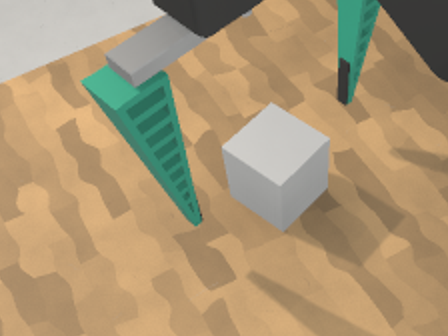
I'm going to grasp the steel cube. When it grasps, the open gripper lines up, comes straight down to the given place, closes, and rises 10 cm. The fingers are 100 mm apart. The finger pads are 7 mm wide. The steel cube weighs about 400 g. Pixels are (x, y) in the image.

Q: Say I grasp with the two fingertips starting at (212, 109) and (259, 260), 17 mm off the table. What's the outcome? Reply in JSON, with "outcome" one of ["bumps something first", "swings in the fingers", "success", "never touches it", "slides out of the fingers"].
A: {"outcome": "slides out of the fingers"}
